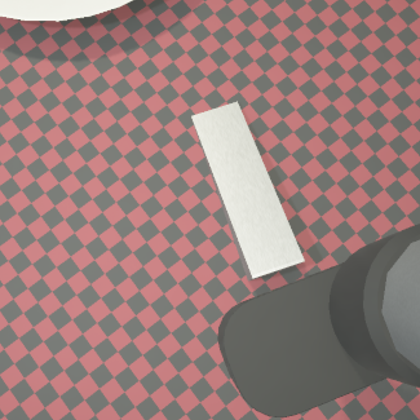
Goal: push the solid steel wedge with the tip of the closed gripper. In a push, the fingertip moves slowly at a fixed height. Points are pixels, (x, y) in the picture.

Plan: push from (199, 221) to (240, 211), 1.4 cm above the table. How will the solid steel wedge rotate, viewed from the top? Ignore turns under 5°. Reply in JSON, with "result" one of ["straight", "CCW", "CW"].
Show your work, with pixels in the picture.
In the picture, it goes mostly right.
The center of mass is at (251, 208).
The push's line passes through the center of mass.
Pushing right, through the center of mass, slides it with almost no turn.
Answer: {"result": "straight"}
